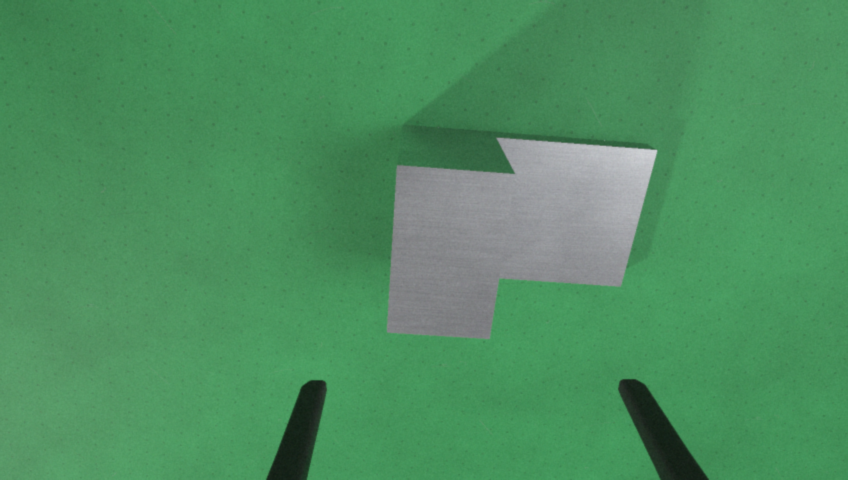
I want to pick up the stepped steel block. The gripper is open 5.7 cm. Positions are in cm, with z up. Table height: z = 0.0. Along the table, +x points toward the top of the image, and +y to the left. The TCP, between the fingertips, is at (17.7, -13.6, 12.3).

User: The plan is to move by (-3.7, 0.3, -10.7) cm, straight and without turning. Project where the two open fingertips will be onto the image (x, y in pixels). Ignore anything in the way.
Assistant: (367, 282) and (508, 282)

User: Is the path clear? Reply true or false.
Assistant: true
